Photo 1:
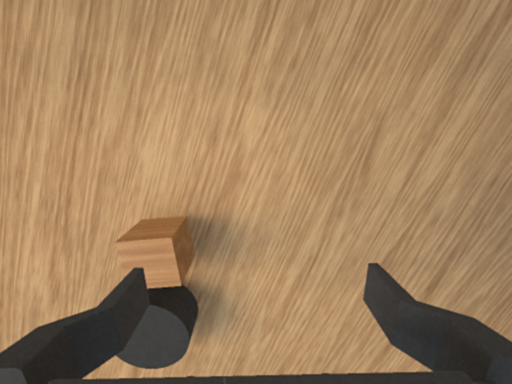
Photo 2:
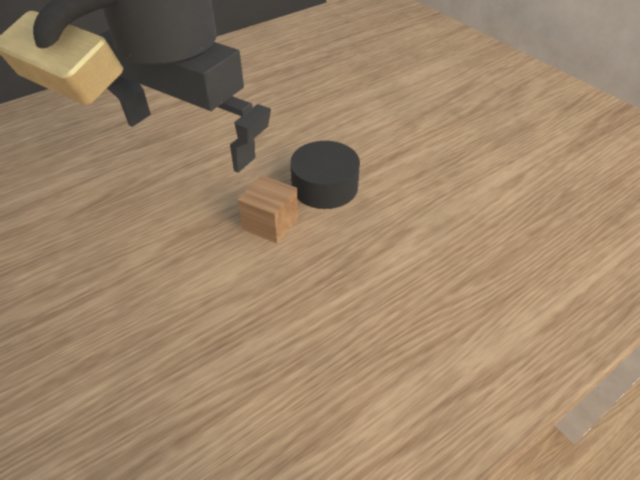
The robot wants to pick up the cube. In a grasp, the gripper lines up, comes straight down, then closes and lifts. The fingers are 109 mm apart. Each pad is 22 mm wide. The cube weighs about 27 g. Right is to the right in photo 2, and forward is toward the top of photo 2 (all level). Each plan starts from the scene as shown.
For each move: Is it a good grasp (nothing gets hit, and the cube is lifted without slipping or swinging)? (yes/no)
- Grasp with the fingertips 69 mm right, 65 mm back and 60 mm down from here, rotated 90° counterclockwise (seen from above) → no
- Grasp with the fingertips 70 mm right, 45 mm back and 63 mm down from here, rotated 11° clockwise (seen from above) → yes
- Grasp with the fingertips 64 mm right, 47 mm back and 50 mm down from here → yes
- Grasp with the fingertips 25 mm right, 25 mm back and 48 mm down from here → no
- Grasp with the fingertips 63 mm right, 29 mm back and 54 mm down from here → yes
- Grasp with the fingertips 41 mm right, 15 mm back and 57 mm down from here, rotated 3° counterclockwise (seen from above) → yes
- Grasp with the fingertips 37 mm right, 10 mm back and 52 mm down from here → yes
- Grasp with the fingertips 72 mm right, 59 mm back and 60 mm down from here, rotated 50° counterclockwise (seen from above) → no
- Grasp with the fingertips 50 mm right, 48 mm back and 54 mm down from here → yes
